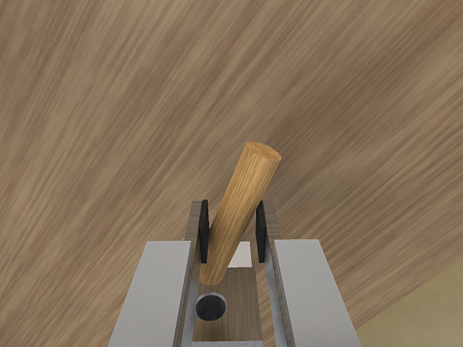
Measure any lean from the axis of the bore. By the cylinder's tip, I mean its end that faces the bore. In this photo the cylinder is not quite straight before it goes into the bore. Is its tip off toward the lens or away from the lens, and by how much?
Away from the lens, 3°
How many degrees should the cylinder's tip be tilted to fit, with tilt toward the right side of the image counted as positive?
21°
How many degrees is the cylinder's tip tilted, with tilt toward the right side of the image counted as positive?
-21°
